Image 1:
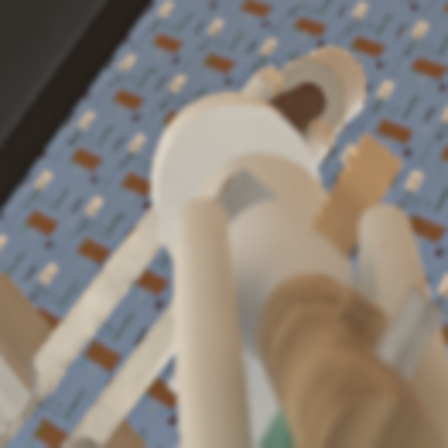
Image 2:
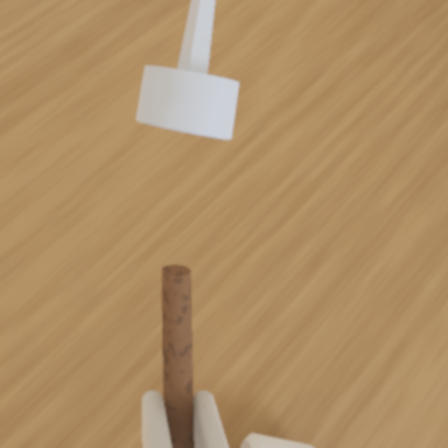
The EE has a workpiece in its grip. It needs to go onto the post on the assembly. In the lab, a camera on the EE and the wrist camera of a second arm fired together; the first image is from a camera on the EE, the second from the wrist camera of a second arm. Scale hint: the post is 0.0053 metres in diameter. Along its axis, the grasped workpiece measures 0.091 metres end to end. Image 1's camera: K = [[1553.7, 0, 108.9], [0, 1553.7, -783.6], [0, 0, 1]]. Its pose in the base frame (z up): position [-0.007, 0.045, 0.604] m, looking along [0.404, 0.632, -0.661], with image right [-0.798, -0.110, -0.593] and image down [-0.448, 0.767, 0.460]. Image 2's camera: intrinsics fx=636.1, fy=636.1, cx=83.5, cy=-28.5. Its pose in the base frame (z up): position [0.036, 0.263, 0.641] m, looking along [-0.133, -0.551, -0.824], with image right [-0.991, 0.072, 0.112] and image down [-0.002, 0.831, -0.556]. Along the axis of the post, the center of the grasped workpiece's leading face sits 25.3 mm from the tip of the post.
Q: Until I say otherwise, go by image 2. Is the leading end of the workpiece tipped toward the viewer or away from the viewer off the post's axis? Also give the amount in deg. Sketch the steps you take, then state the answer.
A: If it were straight, the workpiece would be seen about 80° from end-on
It's seen about 88° from end-on
Its back end leans 88 - 80 = 8° away from the viewer, so its leading end points toward the viewer
Answer: 8° toward

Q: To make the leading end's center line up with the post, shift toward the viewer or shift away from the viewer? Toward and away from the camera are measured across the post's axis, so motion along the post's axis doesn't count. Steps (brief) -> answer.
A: Leading end at (182, 130), post at (176, 270)
Gap along the axis ≈ 25.3 mm
Pushed straight on, it lands at (185, 278)
Its miss has a component of 7.4 px toward the viewer
Scale that way ≈ 2.26 px/mm
Offset = 7.4 / 2.26 = 3.3 mm
Answer: away

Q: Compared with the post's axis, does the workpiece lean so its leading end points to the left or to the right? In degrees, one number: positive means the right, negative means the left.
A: -10
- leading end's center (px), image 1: (230, 183)
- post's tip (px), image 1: (269, 129)
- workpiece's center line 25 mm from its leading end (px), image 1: (255, 229)
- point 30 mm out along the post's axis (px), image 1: (238, 151)
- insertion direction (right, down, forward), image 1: [0.20, 0.44, 0.88]
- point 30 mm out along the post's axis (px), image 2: (173, 100)
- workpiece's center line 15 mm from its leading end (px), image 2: (195, 46)
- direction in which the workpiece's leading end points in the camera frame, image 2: [-0.18, 0.97, -0.18]
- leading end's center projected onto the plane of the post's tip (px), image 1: (258, 160)
